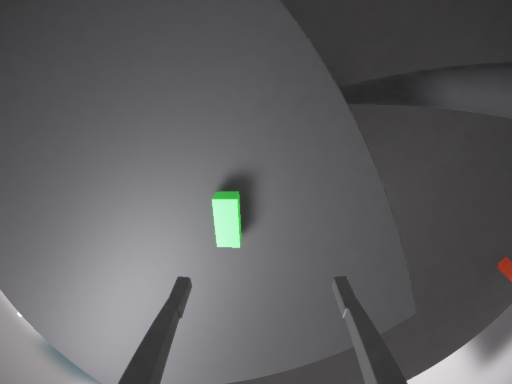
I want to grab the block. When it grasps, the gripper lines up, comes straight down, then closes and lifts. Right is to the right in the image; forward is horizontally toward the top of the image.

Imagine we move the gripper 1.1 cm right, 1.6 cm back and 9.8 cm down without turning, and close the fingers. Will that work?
No.
